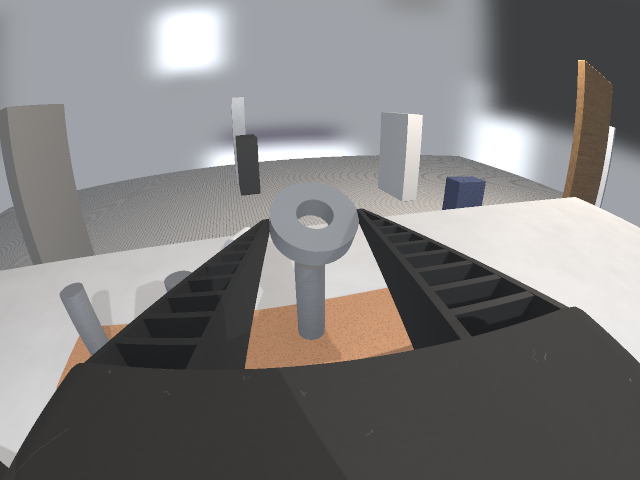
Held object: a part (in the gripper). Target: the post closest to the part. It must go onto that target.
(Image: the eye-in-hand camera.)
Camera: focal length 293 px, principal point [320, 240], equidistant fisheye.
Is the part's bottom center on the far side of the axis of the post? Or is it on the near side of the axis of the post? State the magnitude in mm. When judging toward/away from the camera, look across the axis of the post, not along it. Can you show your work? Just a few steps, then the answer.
Bottom at [311, 229], post at [309, 262]
Gap along the axis ≈ 16.7 mm
Pushed straight on, it lands at [312, 256]
Its miss has a component of 5.9 px to the far side
Scale that way ≈ 0.88 px/mm
Offset = 5.9 / 0.88 = 6.7 mm
So: 6.7 mm to the far side

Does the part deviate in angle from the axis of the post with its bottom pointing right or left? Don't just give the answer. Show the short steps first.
Bottom at [311, 229]
10 mm back along its center line: [314, 217]
If it were straight, that would be at [311, 211]
The difference has a component of 2.4 px right
At about 1.92 px/mm, that's 2.4 / 1.92 = 1.2 mm
Its top leans asin(1.2 / 10) = 7° that way, so its bottom points left
So: Left

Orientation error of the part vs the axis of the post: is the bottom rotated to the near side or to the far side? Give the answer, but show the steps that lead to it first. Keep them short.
If it were straight, the part would be seen about 67° from end-on
It's seen about 38° from end-on
Its top leans 67 - 38 = 29° to the near side, so its bottom points to the far side
So: Far side

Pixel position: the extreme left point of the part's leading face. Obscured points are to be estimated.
[269, 226]

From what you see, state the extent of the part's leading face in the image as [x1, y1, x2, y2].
[269, 198, 353, 265]

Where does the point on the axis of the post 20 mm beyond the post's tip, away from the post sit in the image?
[309, 228]

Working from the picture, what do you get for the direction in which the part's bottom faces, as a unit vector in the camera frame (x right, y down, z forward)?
[-0.14, 0.57, 0.81]

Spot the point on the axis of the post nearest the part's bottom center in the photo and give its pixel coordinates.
[309, 234]
